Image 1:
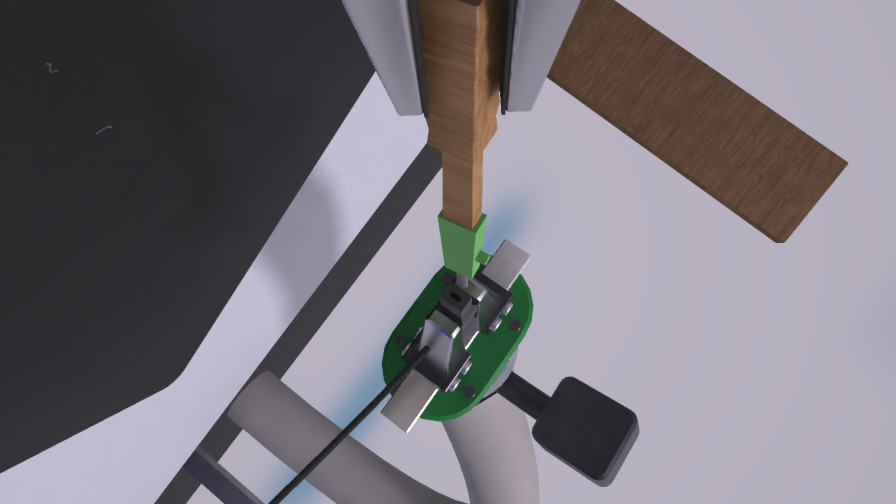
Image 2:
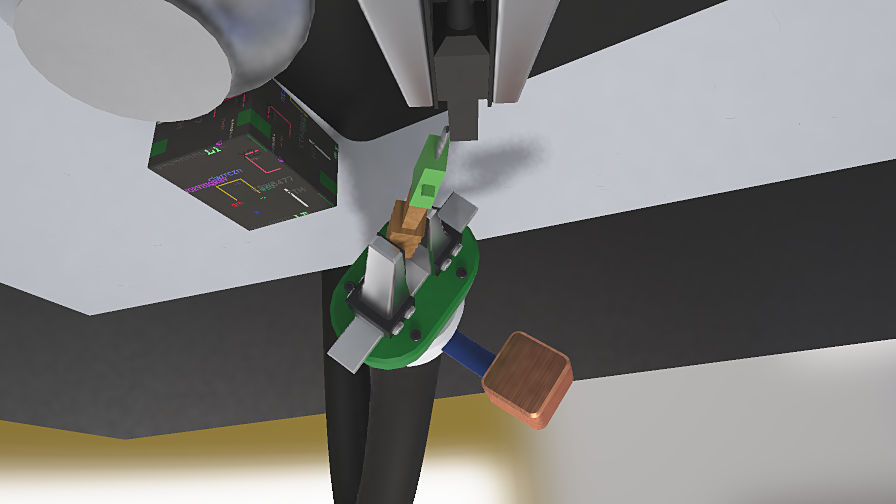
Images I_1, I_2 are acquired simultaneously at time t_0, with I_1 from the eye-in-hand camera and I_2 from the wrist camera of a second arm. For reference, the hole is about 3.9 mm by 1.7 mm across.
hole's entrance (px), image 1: x=455, y=296
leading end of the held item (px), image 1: x=462, y=286
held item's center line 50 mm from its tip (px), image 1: x=462, y=180
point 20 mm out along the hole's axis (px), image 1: x=454, y=282
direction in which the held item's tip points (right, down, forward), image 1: [0.02, 0.51, 0.86]
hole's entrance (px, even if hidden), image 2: x=463, y=124
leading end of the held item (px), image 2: x=447, y=129
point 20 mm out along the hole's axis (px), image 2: x=464, y=174
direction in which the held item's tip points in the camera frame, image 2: [0.18, -0.23, -0.96]
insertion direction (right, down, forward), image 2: [-0.04, -0.37, -0.93]
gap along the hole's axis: 1.6 mm
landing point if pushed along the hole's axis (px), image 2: x=447, y=124
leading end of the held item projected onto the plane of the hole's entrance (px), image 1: x=462, y=288
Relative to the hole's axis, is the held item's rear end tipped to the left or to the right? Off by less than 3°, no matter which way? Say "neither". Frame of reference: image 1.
neither
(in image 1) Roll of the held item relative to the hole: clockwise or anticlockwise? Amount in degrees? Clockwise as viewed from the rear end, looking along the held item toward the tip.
anticlockwise, 7°
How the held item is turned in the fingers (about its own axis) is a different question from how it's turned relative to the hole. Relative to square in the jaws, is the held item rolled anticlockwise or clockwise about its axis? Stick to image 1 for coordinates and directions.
clockwise
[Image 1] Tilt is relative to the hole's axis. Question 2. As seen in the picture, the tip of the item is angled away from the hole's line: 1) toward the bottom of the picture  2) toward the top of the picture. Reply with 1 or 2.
1
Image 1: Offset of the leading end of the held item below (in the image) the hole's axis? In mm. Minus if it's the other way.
-2.6
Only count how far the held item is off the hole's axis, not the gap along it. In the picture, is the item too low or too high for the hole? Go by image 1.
It's too high in the picture.
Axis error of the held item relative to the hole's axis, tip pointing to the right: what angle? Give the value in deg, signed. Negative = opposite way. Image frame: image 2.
+12
